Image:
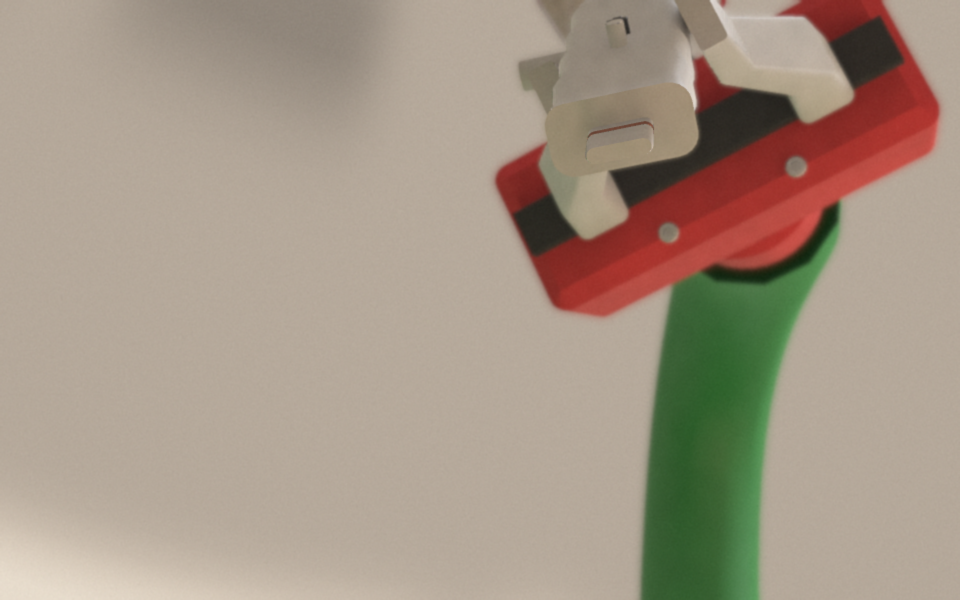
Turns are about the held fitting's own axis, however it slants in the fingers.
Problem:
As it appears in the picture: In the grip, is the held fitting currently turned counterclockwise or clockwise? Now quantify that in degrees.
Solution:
Clockwise, 17 deg
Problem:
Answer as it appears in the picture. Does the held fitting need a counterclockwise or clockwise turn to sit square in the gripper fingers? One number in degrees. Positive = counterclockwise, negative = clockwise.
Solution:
17
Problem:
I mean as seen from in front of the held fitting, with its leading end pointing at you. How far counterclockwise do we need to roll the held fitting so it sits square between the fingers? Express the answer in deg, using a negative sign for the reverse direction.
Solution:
17
